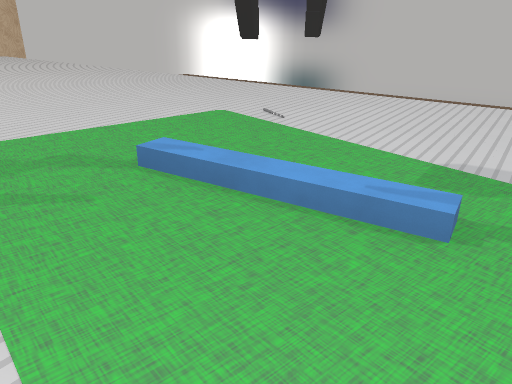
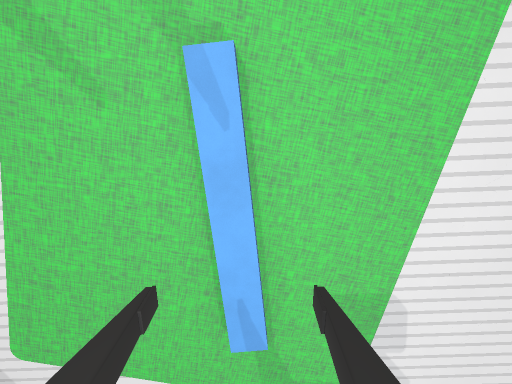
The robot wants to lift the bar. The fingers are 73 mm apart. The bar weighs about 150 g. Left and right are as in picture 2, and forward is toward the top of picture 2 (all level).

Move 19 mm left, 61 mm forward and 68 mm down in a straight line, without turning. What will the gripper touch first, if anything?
Nothing
